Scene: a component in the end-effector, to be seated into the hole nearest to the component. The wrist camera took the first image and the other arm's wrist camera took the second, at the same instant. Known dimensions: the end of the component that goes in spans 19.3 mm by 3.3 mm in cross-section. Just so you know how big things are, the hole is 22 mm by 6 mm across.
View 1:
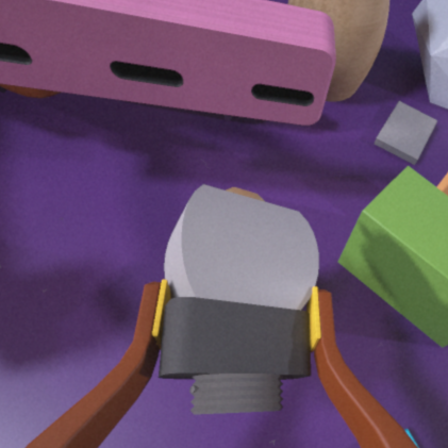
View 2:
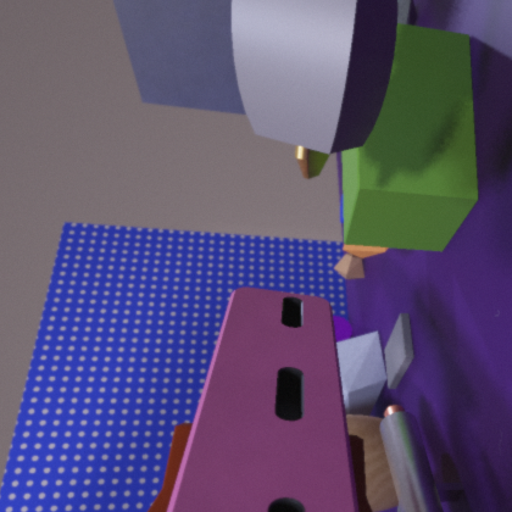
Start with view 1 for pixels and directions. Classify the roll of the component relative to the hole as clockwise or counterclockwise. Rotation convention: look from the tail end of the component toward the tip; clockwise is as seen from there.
clockwise
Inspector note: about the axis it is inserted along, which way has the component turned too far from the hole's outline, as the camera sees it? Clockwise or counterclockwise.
clockwise
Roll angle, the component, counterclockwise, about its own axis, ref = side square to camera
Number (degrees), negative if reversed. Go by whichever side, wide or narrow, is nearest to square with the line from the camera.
-20
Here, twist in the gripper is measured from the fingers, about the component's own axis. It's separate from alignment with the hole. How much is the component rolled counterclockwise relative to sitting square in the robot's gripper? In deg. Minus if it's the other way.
-20
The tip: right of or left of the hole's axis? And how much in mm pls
left, 12 mm
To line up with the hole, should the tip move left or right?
right
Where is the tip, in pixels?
x=245, y=191
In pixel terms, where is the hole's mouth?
x=283, y=95
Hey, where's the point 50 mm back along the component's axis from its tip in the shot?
x=240, y=344
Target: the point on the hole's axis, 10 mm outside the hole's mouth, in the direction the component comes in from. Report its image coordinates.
x=283, y=117
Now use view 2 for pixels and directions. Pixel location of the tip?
x=311, y=176
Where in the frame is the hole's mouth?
x=292, y=311
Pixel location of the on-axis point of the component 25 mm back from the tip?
x=326, y=39
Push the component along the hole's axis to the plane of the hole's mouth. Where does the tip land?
x=296, y=329
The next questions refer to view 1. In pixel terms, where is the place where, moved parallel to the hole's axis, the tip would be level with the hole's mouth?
x=249, y=93
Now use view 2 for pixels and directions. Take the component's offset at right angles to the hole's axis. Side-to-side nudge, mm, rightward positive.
-2 mm
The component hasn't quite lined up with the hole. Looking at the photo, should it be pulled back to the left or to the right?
It should be pulled back to the left.
